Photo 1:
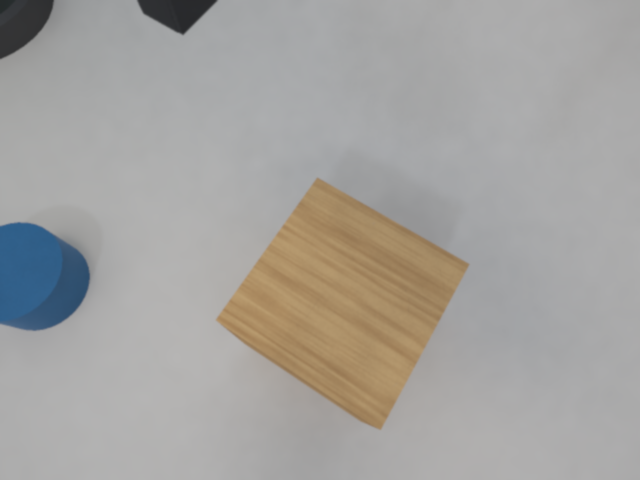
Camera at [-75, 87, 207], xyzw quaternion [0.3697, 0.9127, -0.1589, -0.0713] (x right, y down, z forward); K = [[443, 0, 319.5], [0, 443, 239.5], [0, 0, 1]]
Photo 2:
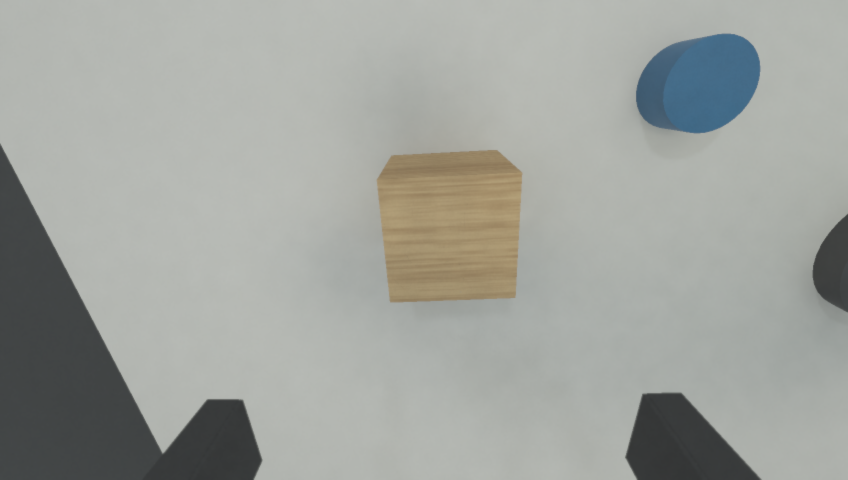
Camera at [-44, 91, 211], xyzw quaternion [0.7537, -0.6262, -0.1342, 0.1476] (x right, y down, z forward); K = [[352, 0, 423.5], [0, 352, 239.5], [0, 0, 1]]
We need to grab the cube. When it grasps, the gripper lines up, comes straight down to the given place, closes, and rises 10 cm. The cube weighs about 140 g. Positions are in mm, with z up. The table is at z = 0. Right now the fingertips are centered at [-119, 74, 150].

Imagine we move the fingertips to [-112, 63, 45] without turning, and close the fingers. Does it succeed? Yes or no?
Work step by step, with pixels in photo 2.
Open fingertips: [368, 244] and [550, 239]
Their height above the table: 45 mm
Way in: clear.
The fingers overlap it by 17 mm from their tips.
Width at the pads: 62 mm
Once gripped, the pads press on it head-on.
Weight: about 140 g
Center of mass: [447, 220], 7 mm horizontally from the middle of where it's gripped
The pads can hold that.
Answer: Yes

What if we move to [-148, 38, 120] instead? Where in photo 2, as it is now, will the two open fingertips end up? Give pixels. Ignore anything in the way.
[393, 428] and [652, 425]

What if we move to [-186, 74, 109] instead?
[298, 455] and [516, 453]

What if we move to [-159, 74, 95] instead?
[312, 382] and [527, 379]

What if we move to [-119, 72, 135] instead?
[284, 387] and [613, 382]

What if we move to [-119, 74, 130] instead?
[284, 371] and [596, 366]

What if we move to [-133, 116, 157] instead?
[60, 476] and [452, 473]
